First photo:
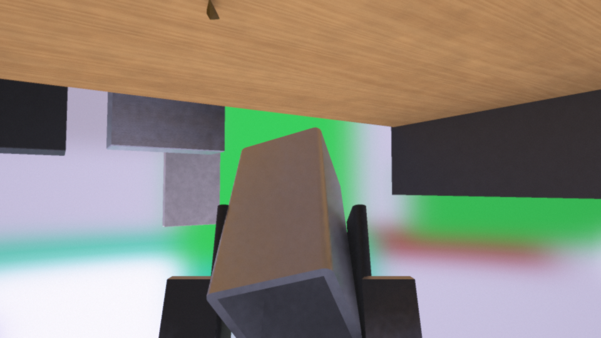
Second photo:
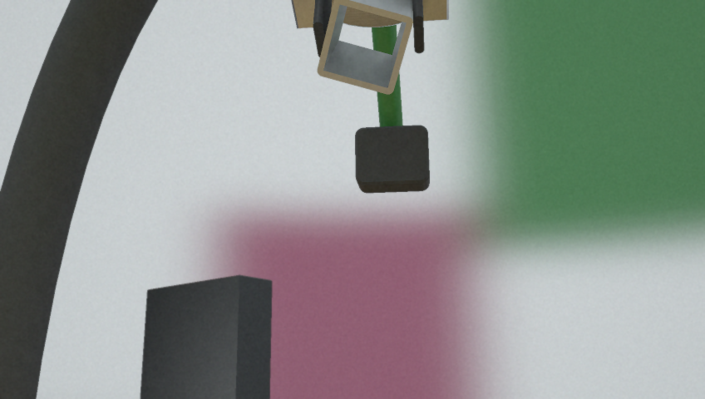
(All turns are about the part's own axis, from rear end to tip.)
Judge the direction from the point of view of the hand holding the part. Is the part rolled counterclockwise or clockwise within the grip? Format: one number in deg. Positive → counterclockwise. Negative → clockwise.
19
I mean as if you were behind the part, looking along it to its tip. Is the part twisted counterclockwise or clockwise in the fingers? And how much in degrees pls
counterclockwise, 19 degrees
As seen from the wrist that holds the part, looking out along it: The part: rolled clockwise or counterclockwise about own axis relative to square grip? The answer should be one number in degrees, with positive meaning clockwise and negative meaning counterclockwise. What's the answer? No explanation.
-19
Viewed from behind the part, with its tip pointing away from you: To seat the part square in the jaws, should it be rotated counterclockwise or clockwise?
clockwise
